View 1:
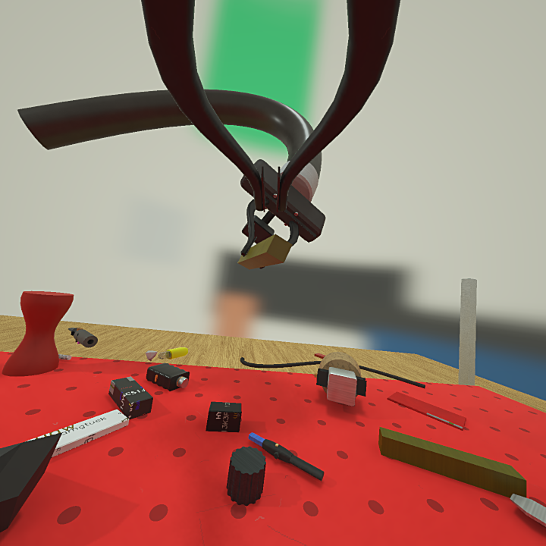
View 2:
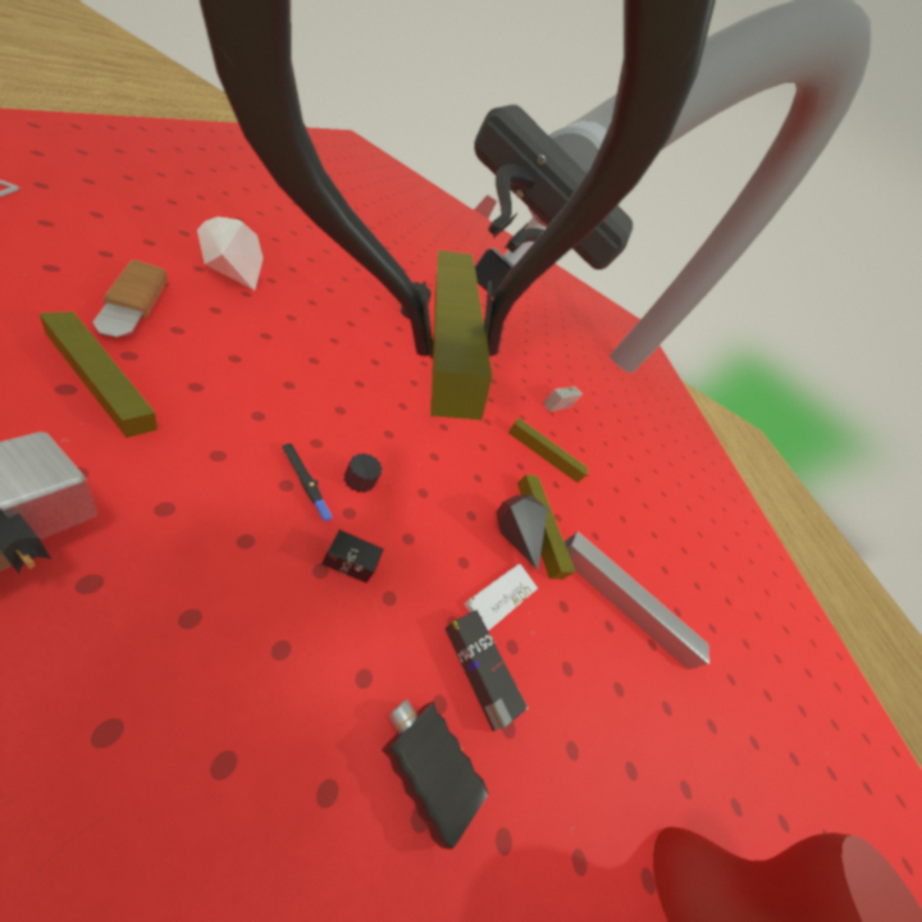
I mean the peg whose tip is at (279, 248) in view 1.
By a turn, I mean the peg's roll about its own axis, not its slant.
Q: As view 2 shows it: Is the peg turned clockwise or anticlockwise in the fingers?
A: Clockwise
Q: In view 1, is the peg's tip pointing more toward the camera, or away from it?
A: Toward
